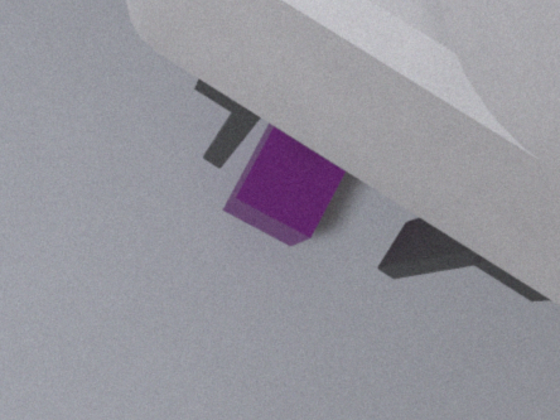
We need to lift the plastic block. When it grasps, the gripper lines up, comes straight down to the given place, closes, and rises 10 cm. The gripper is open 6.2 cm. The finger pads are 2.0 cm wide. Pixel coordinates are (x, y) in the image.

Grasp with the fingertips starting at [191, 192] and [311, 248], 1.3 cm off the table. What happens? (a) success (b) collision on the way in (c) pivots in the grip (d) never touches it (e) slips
a
